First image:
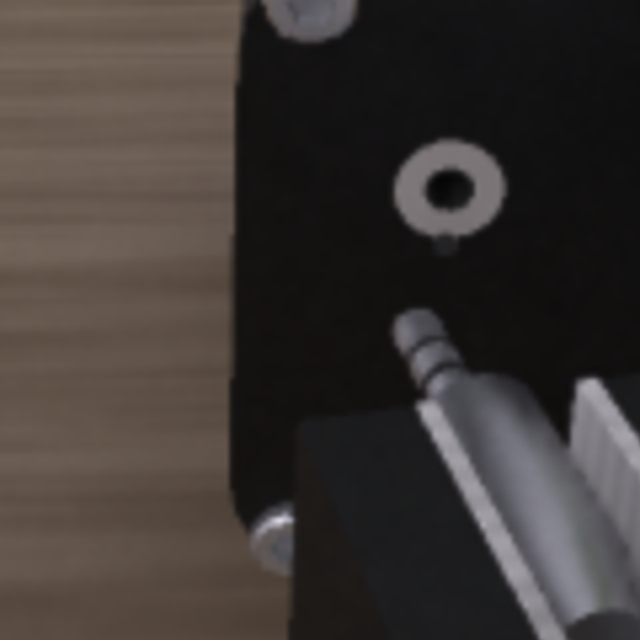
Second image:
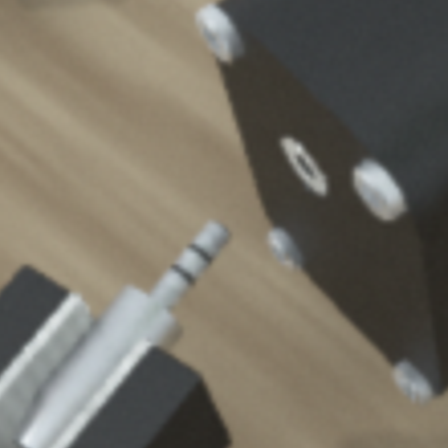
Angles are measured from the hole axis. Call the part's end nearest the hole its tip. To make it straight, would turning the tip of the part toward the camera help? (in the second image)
Yes
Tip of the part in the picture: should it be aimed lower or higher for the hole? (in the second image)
lower
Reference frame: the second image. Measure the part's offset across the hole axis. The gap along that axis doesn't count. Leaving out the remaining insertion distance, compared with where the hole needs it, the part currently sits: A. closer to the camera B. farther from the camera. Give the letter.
B
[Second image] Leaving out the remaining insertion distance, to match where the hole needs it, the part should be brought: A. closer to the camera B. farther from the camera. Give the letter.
A
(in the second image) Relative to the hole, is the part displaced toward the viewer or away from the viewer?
Away from the viewer
